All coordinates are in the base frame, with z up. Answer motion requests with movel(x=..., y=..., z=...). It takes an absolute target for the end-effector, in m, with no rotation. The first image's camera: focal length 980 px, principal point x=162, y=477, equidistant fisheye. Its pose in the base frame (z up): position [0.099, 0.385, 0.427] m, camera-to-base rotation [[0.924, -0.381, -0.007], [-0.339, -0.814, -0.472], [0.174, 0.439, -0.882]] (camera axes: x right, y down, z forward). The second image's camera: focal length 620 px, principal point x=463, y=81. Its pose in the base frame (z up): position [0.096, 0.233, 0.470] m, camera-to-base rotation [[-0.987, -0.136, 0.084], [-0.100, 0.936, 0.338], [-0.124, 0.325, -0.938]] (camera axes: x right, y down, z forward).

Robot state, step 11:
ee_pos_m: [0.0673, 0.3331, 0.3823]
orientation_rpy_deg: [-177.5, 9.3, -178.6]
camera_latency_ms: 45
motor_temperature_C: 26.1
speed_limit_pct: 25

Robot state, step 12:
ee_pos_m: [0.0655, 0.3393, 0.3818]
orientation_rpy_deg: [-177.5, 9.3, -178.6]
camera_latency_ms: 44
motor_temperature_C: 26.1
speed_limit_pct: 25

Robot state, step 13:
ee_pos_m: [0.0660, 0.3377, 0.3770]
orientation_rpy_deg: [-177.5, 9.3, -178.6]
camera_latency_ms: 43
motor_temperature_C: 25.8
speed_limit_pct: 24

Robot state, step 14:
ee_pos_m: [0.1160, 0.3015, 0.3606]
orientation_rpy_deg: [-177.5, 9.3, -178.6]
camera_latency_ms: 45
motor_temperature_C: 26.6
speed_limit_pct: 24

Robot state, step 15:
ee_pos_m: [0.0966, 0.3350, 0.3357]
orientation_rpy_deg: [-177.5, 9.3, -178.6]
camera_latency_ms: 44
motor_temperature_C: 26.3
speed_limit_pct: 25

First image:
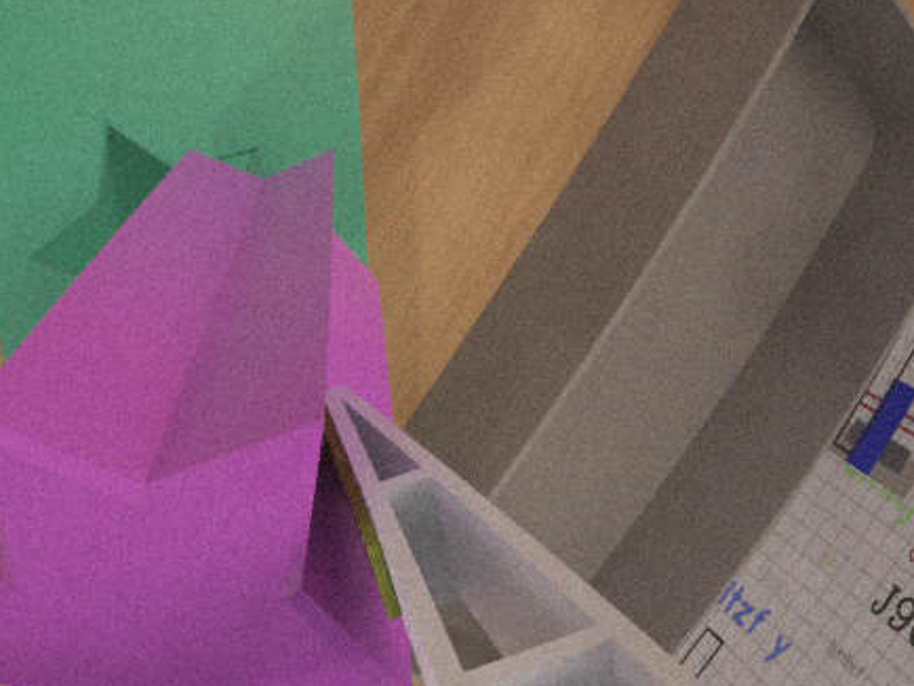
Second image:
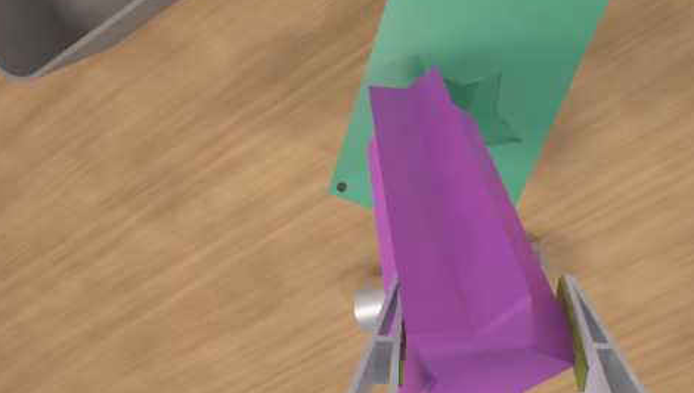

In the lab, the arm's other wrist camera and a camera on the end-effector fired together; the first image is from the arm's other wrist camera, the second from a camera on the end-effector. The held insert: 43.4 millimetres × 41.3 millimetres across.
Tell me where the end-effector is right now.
[0.0966, 0.3350, 0.3357]
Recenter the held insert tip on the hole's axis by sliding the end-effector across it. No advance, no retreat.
movel(x=0.0795, y=0.3395, z=0.3357)
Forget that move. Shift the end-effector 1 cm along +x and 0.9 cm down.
movel(x=0.1066, y=0.3350, z=0.3267)
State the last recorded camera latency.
44 ms
